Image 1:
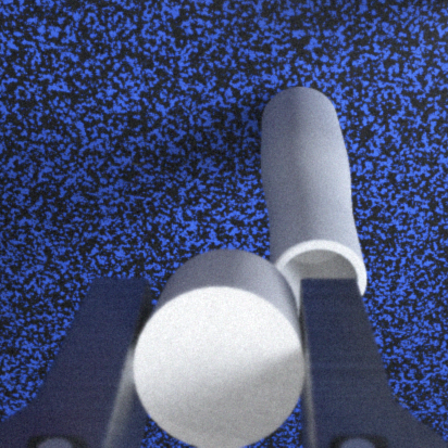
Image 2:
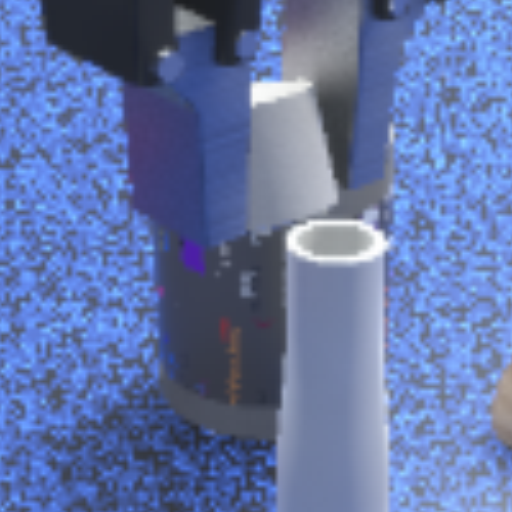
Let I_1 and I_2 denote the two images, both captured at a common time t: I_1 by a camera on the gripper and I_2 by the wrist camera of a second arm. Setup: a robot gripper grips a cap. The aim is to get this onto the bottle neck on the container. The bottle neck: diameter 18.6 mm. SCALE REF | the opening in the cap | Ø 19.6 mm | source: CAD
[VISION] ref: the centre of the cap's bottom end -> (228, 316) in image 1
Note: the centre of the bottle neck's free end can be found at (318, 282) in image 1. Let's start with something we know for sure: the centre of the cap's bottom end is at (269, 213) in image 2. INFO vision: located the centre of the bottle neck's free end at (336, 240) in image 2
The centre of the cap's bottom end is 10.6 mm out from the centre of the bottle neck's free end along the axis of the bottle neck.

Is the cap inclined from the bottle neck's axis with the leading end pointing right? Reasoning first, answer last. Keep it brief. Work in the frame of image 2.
Leading end at (269, 213)
10 mm back along its center line: (256, 158)
If it were straight, that would be at (269, 161)
The difference has a component of 12.5 px left
At about 5.83 px/mm, that's 12.5 / 5.83 = 2.1 mm
Its tail end leans asin(2.1 / 10) = 12° that way, so its leading end points right
Final answer: Yes

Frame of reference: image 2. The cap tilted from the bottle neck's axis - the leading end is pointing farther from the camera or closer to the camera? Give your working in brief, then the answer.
If it were straight, the cap would be seen about 65° from end-on
It's seen about 78° from end-on
Its tail end leans 78 - 65 = 13° farther from the camera, so its leading end points closer to the camera
Final answer: Closer

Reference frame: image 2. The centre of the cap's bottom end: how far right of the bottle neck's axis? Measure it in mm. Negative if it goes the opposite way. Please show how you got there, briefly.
Leading end at (269, 213), bottle neck at (336, 240)
Gap along the axis ≈ 10.6 mm
Pushed straight on, it lands at (270, 267)
Its miss has a component of 65.7 px left
Scale that way ≈ 5.5 px/mm
Offset = 65.7 / 5.5 = 11.9 mm
Final answer: -11.9

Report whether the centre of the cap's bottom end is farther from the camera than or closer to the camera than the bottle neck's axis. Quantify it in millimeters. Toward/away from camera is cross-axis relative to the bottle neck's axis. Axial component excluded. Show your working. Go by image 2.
Image 2: leading end at (269, 213), bottle neck at (336, 240)
Image 1: leading end at (228, 316), bottle neck at (318, 282)
Let g be the gap along the axis, d the offset away from image 2's camera, and s the offset to the right in image 2
s ≈ -12.0 mm
In image 2 it looks 4.4 mm out along the axis: 0.9 g + 0.44 d + 0.01 s = 4.4
In image 1 it looks -16.4 mm across the axis (right is positive): 0.79 d + 0.61 s = -16.4
Solving: g = 10.6 mm, d = -11.5 mm
Final answer: 11.5 mm closer

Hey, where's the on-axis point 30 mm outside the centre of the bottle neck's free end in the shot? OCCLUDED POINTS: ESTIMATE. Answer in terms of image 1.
(332, 401)

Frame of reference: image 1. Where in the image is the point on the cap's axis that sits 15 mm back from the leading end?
(222, 352)

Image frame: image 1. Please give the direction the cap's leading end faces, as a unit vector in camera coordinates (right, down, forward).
[0.00, -0.12, 0.99]

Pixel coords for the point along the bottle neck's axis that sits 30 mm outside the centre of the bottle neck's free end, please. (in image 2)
(338, 88)

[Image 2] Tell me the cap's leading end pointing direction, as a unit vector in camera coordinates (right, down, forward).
[0.17, 0.94, 0.29]

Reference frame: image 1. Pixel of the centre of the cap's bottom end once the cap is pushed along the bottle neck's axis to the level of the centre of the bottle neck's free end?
(231, 280)

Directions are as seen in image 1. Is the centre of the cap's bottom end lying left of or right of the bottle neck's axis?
Left

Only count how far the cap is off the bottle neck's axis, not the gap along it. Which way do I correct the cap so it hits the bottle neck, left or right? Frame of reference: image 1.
right
